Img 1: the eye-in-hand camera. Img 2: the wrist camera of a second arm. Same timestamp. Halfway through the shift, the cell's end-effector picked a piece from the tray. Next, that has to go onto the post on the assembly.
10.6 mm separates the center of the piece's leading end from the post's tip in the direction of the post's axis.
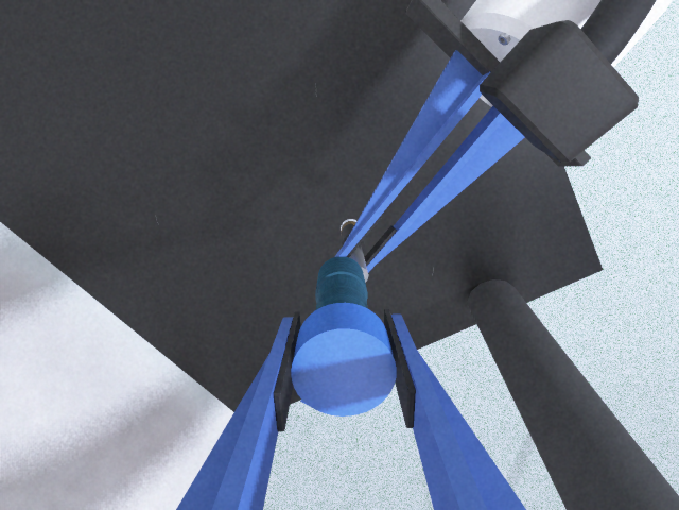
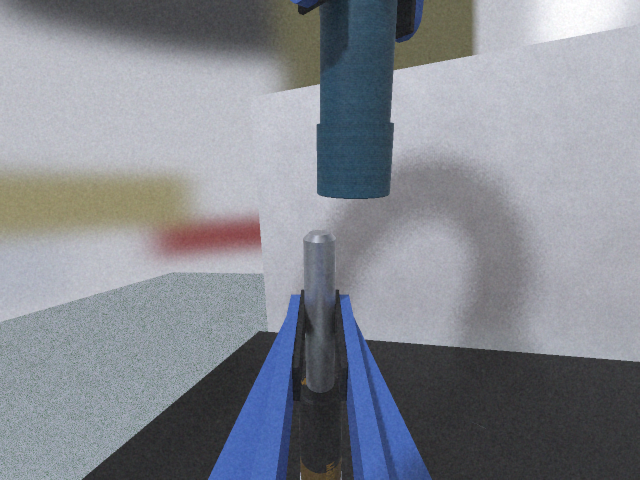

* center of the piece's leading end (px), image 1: (340, 277)
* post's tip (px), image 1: (359, 277)
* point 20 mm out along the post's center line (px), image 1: (362, 295)
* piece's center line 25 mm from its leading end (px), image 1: (341, 304)
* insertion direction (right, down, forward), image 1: [-0.01, -0.32, 0.95]
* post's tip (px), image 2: (319, 232)
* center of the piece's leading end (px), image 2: (352, 193)
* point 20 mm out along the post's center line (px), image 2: (319, 159)
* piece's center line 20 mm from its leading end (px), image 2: (355, 117)
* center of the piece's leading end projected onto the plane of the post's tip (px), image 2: (351, 230)
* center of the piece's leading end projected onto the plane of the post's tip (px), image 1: (340, 269)

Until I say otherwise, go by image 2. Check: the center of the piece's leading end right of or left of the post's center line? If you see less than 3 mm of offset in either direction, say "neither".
right

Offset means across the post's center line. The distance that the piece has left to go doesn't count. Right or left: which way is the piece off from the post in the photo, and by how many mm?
Right, 9 mm

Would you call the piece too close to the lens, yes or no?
No

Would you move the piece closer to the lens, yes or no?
Yes
